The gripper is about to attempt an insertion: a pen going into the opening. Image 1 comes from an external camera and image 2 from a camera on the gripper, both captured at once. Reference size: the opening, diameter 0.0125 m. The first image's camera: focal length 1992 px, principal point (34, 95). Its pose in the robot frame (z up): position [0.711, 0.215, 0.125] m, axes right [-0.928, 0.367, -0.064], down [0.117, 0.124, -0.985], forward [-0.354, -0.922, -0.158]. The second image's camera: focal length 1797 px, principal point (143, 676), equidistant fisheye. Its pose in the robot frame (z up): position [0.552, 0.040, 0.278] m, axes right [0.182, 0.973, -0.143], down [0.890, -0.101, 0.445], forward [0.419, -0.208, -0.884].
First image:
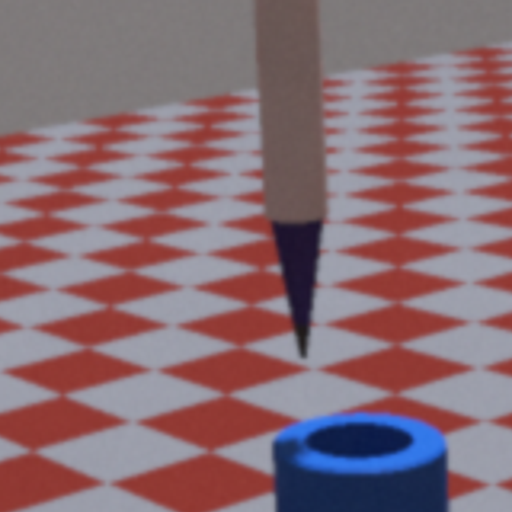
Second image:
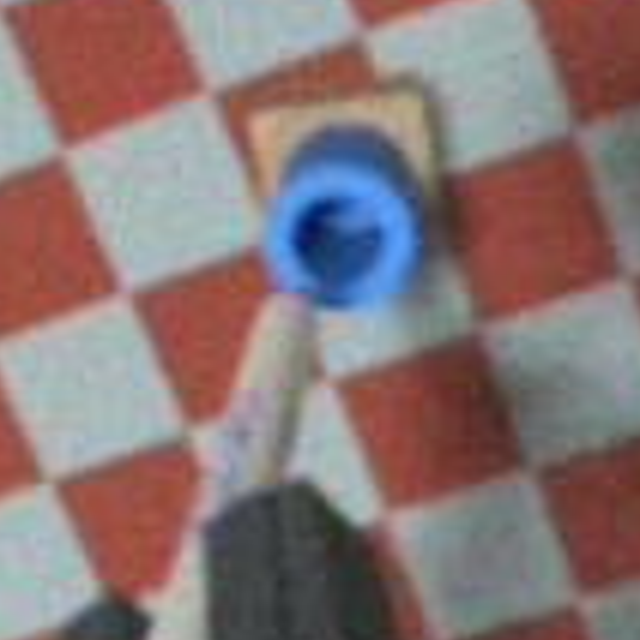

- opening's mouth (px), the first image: (358, 440)
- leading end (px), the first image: (303, 358)
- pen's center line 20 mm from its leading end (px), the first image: (295, 188)
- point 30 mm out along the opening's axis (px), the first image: (348, 183)
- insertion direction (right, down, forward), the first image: [0.06, 0.99, 0.16]
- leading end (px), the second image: (297, 289)
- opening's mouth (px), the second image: (337, 239)
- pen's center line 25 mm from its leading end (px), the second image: (283, 342)
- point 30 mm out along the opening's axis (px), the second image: (326, 295)
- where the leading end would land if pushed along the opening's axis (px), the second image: (302, 272)
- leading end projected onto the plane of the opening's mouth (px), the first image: (306, 433)

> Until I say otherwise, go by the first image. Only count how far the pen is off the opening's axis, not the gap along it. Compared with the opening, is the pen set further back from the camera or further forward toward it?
Further back

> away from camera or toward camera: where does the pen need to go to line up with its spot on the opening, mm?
toward camera, 2.7 mm

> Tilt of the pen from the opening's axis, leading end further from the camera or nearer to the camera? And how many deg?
0°

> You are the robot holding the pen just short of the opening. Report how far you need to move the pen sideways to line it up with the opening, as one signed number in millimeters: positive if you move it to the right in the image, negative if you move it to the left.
+5.9 mm

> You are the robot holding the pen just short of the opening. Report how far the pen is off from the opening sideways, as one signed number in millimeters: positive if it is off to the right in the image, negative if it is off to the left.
-5.9 mm
